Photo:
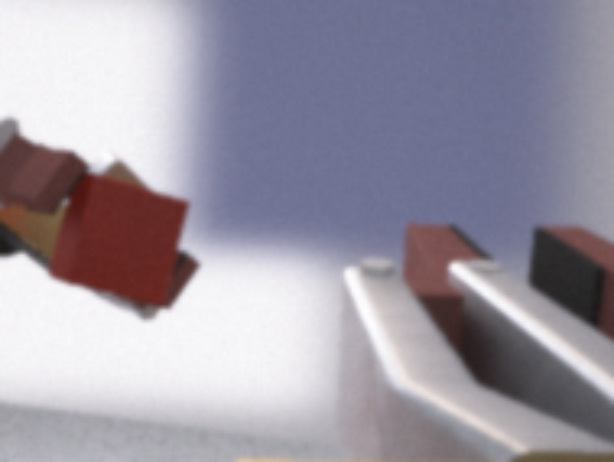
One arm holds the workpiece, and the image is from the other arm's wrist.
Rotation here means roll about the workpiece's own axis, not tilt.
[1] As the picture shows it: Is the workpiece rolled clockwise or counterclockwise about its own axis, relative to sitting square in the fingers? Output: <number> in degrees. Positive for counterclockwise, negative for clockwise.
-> 24
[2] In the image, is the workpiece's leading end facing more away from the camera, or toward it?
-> Toward
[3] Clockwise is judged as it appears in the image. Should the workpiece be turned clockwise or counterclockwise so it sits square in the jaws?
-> Clockwise
